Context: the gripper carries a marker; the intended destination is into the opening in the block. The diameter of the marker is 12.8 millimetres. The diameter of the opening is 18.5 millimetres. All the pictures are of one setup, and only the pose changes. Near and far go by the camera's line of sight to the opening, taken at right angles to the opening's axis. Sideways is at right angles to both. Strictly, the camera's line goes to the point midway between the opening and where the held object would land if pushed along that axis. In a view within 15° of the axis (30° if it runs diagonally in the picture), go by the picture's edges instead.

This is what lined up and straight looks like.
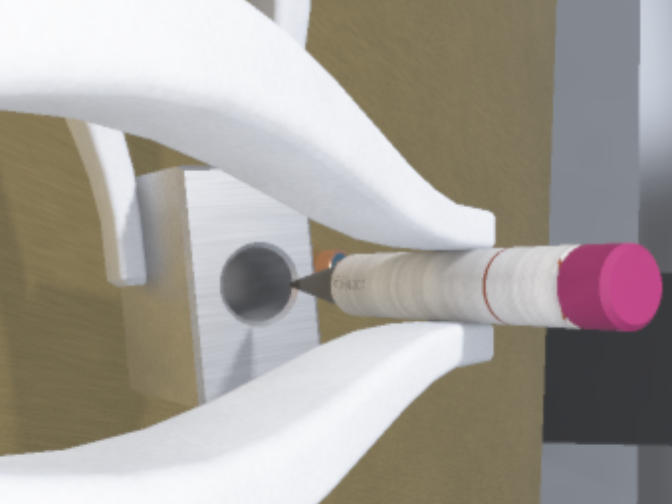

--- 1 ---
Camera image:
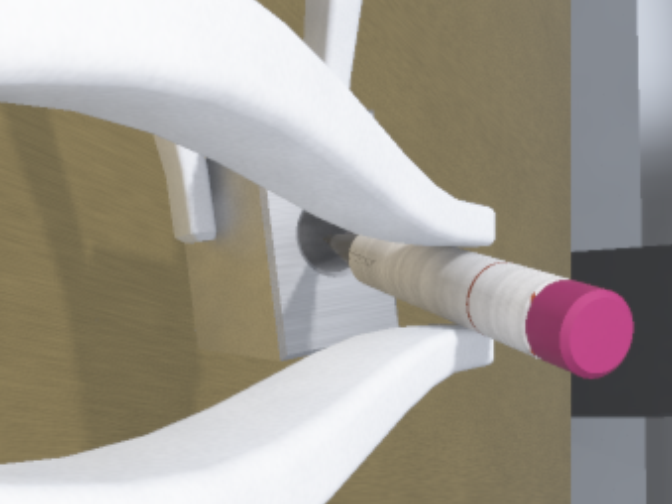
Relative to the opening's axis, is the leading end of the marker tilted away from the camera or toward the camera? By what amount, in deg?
away, 8°
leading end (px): [325, 238]

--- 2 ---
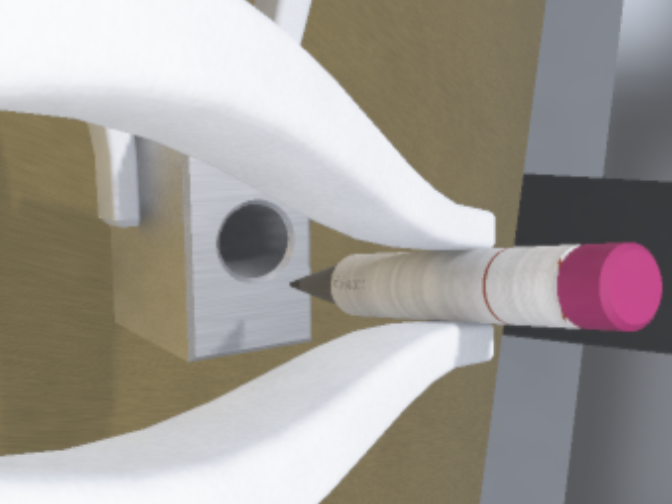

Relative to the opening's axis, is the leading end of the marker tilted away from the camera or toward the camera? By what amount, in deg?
away, 5°
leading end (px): [292, 284]

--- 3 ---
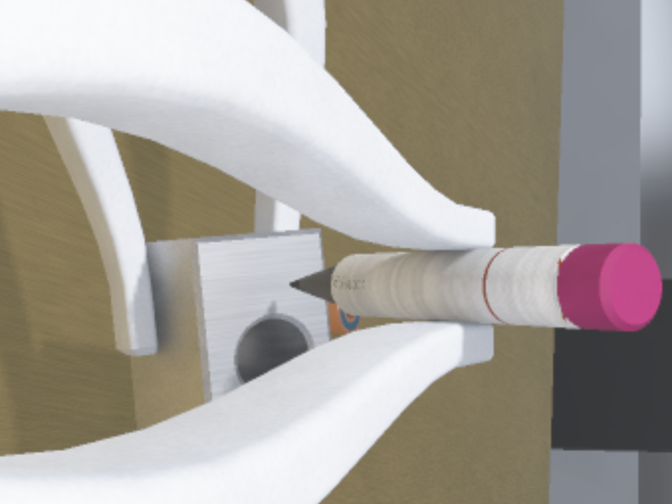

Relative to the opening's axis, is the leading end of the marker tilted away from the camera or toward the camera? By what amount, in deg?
0°
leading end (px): [292, 284]

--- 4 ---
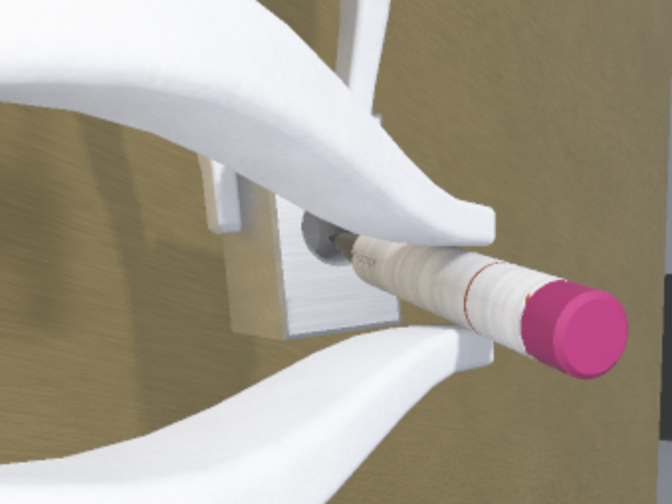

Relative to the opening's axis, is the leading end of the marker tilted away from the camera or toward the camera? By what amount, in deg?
away, 2°
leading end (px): [331, 237]

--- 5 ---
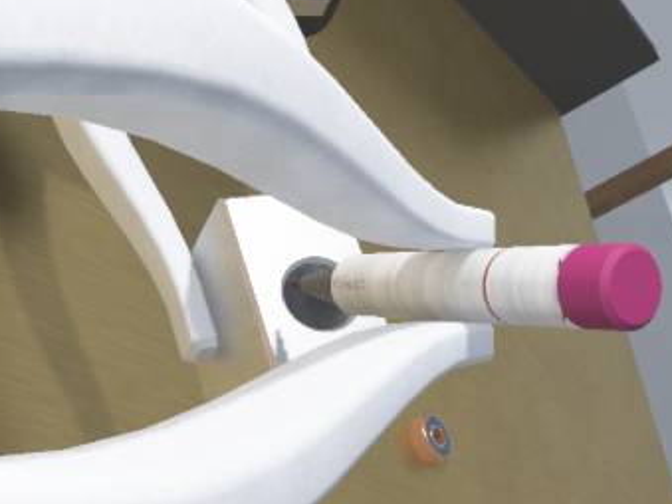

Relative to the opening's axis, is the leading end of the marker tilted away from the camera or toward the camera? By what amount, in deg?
away, 15°
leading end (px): [292, 284]

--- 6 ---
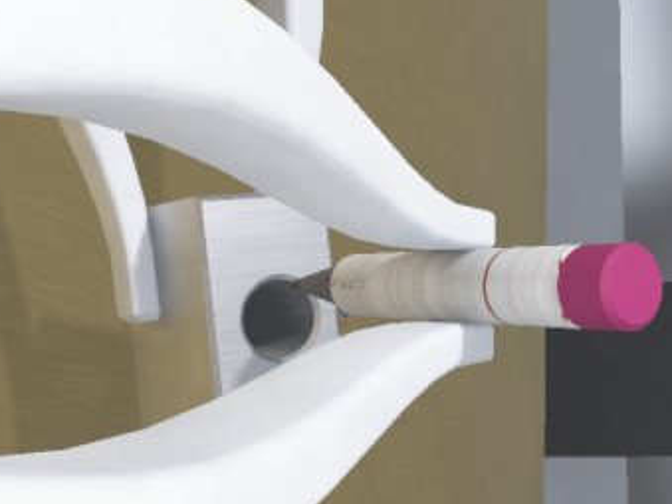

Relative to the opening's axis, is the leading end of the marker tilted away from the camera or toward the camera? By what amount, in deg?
away, 1°
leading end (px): [291, 284]

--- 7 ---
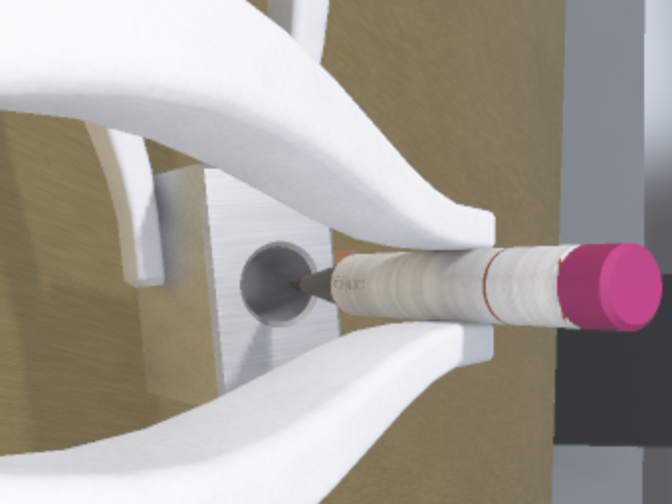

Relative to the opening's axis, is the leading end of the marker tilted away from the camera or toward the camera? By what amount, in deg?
0°
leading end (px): [292, 284]
